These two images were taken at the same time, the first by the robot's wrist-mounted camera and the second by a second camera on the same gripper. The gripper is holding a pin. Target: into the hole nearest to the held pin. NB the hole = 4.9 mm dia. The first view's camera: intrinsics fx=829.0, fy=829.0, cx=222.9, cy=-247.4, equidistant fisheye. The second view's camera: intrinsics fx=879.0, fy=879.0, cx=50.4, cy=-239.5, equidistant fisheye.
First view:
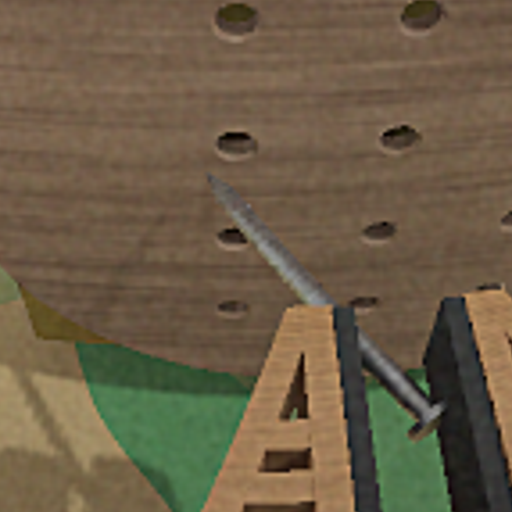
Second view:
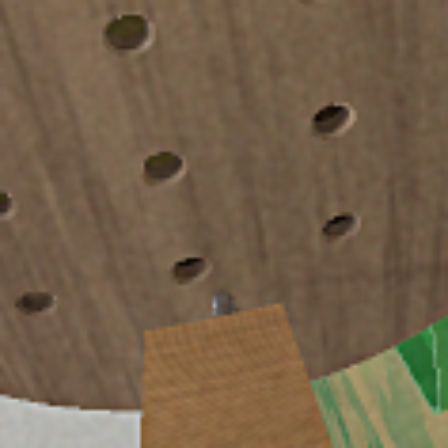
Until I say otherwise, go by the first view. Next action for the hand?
Swing the pin's back end 32° left, pivoting on its leading end. Shift the pin 0.0037 m right and 0.0034 m toward the camera. Then slide it straight in.
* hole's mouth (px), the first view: (235, 146)
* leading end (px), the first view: (207, 173)
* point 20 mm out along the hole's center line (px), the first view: (237, 271)
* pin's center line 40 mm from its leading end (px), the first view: (405, 391)
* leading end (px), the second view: (220, 290)
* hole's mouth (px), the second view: (190, 271)
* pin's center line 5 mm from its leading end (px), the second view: (223, 302)
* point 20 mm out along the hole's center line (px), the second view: (217, 386)
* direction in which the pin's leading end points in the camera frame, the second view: [0.09, 0.24, 0.97]
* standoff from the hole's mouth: 0.0019 m
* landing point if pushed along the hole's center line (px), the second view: (217, 280)
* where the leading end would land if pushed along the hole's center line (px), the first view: (207, 163)
